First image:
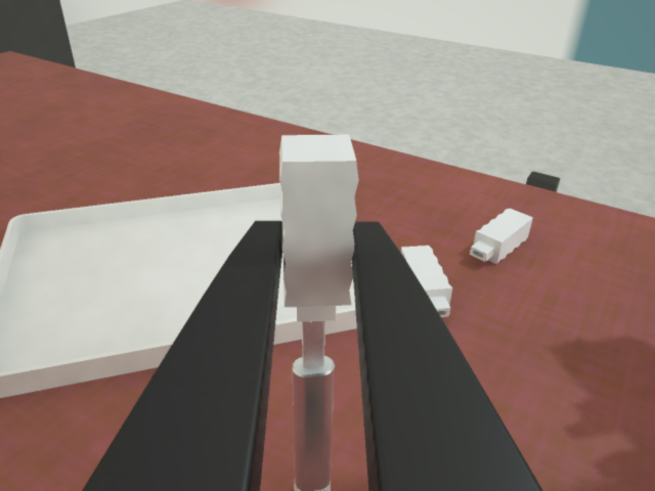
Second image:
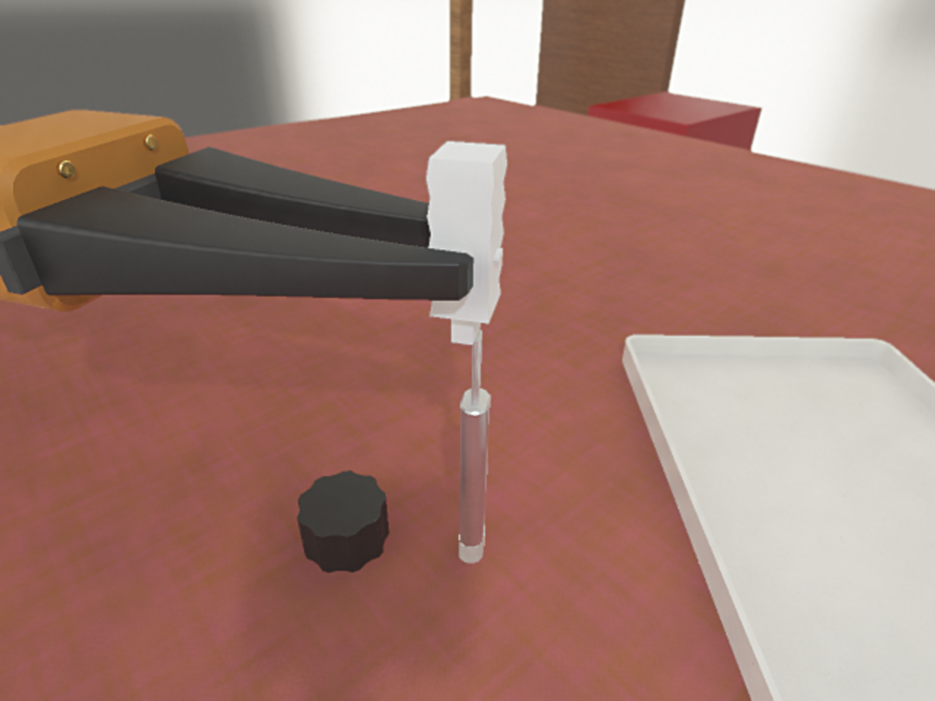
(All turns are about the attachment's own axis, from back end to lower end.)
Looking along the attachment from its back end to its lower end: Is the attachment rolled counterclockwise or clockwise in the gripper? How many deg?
3.8 degrees counterclockwise

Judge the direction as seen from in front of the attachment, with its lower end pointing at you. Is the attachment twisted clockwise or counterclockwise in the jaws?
Clockwise

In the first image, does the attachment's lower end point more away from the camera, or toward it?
Away

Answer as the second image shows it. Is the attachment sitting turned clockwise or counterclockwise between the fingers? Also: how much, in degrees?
3.8 degrees counterclockwise
